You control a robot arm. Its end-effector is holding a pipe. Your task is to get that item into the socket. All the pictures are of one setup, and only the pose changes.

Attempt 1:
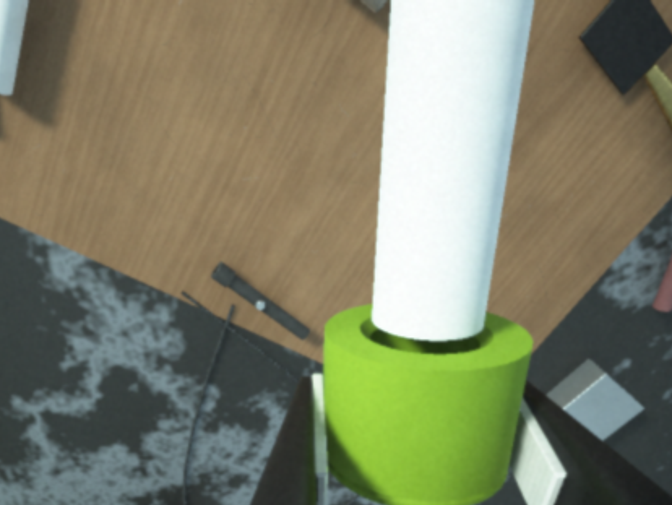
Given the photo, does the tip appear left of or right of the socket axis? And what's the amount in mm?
0 mm
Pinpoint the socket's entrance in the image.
(425, 330)

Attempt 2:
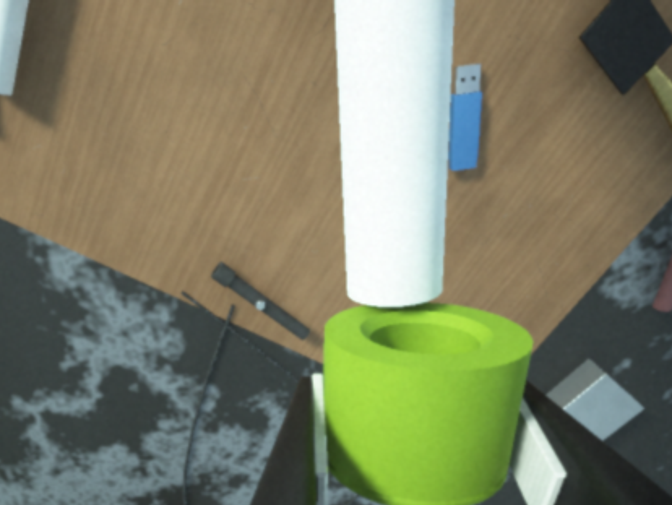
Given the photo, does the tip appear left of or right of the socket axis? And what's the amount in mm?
6 mm left
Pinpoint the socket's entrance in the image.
(425, 330)

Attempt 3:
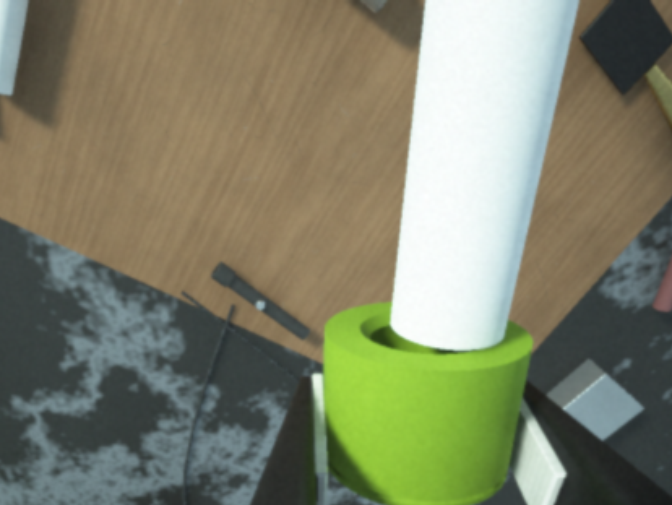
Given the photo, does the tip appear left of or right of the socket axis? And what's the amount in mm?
3 mm right
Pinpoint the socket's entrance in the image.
(425, 330)

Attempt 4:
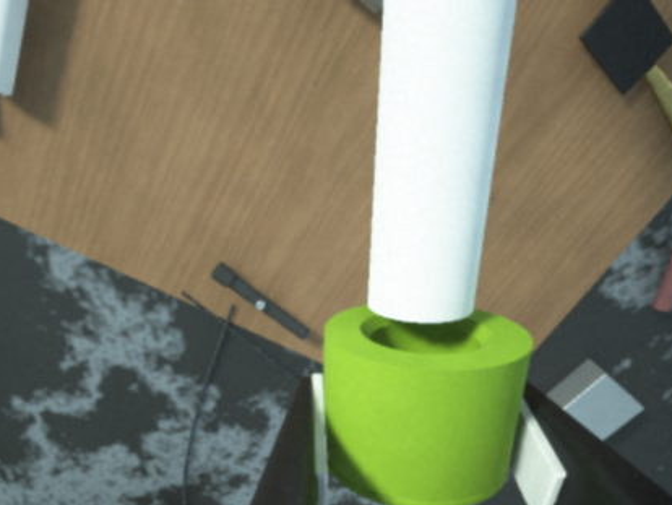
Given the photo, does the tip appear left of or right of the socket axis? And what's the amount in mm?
1 mm left
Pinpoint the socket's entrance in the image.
(425, 330)

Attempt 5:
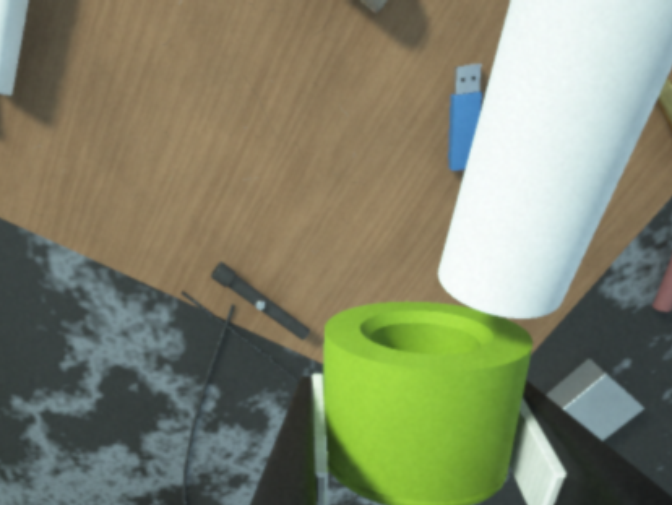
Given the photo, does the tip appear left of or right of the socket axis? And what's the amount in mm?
10 mm right
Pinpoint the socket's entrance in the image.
(425, 330)

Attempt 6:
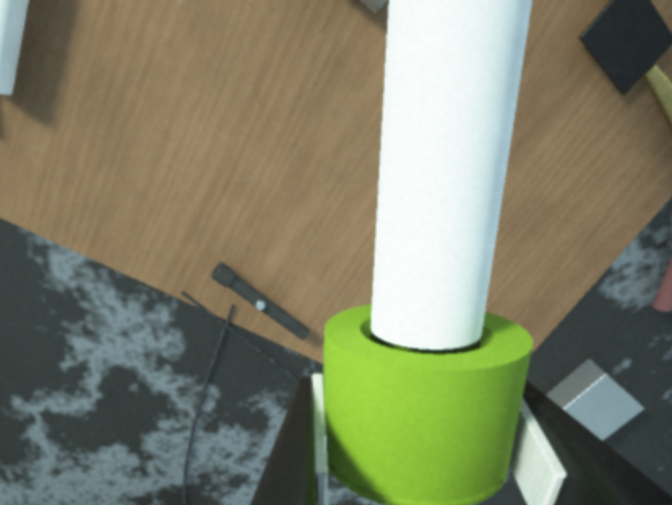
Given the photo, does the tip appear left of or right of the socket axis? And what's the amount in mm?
0 mm
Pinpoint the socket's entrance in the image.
(425, 330)

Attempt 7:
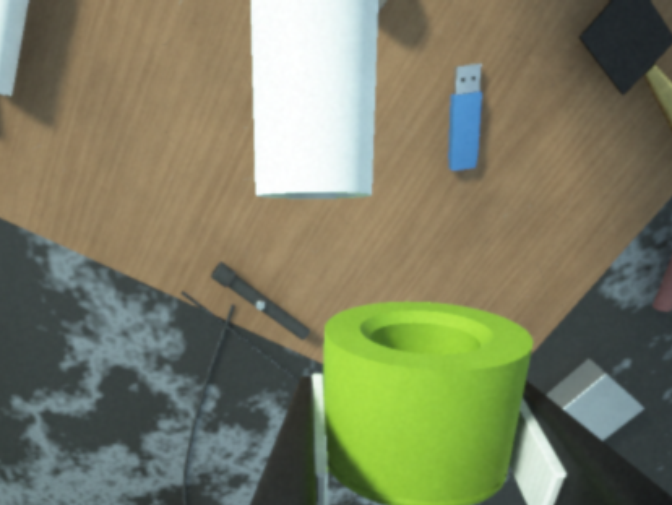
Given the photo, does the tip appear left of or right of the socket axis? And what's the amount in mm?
18 mm left
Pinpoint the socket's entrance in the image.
(425, 330)

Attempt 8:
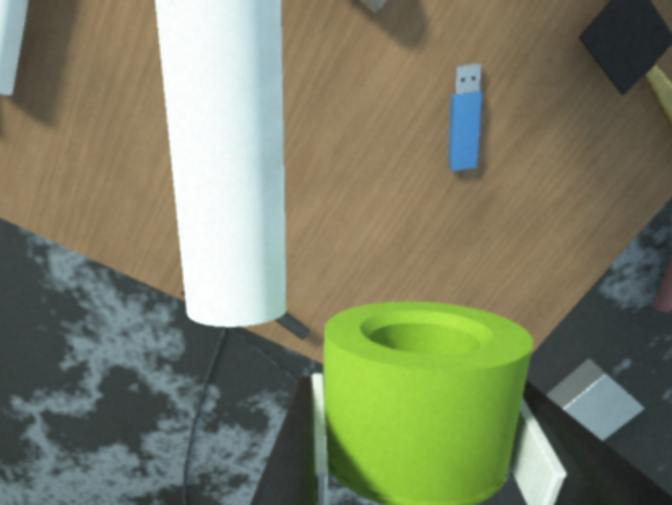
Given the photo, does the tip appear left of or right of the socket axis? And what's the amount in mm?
31 mm left
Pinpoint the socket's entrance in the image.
(425, 330)
